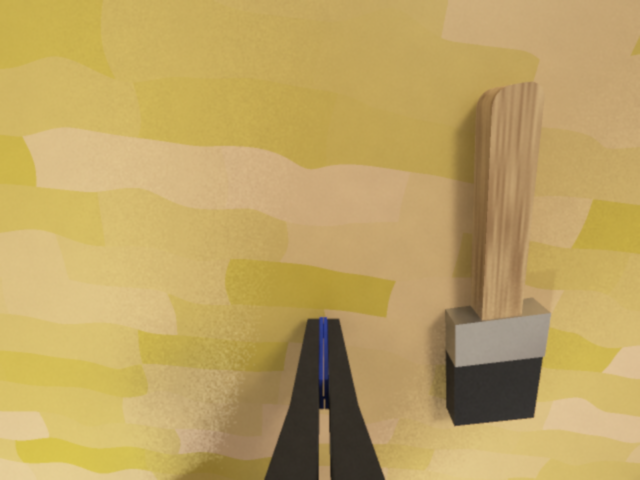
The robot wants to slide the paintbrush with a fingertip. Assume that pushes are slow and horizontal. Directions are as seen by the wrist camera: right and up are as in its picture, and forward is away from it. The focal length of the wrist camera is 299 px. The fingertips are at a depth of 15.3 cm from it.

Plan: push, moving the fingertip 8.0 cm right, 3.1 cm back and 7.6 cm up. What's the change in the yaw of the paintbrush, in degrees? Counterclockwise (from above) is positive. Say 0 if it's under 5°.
-14
